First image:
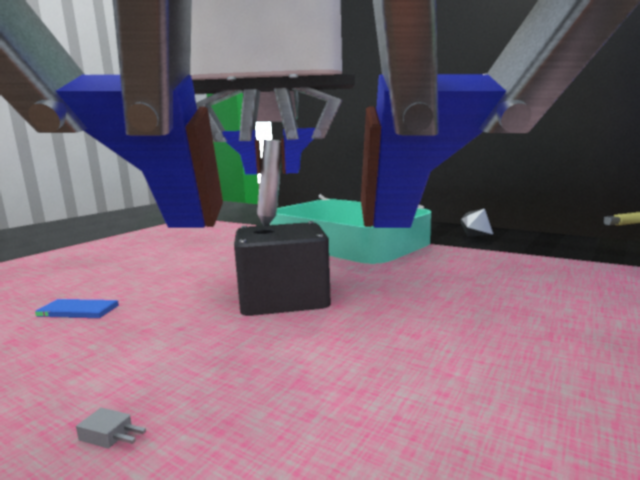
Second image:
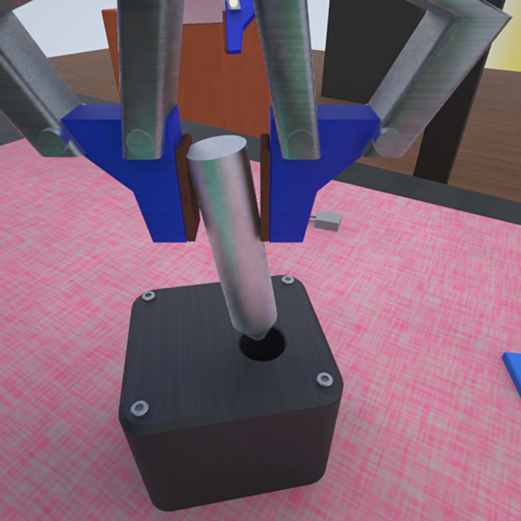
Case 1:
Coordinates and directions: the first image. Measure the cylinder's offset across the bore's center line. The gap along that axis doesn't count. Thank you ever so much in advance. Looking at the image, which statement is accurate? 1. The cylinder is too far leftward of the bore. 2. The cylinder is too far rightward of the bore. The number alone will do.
2
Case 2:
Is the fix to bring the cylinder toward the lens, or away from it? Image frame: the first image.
Toward the lens, 0.8 mm.
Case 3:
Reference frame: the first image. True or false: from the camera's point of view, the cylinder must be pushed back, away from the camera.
False
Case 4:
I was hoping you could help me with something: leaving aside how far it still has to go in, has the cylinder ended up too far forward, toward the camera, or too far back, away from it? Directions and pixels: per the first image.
back
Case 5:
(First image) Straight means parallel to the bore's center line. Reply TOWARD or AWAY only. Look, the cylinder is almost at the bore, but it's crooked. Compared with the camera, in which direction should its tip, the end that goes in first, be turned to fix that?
TOWARD
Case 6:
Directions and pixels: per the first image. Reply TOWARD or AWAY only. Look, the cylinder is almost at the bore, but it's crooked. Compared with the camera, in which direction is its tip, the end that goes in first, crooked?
AWAY
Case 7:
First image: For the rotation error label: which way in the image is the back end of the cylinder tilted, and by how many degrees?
Right, 9°
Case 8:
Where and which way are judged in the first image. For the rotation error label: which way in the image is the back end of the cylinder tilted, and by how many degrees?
Right, 9°
